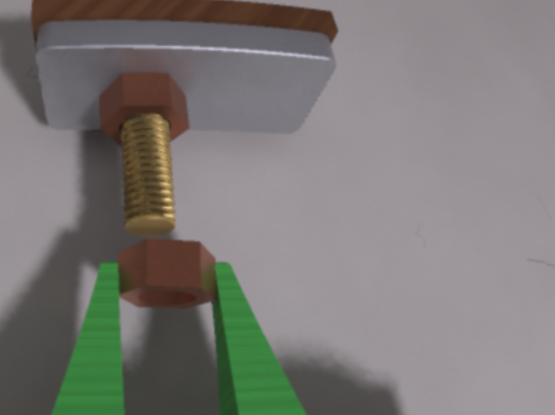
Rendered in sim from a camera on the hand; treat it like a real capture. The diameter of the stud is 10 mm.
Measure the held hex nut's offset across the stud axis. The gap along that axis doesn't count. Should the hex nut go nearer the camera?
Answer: Yes

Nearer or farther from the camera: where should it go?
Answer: nearer

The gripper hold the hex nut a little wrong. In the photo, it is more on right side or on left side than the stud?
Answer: Right side

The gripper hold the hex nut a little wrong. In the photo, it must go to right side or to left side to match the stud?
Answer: Left side

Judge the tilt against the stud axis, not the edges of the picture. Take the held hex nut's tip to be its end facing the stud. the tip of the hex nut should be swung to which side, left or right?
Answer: left
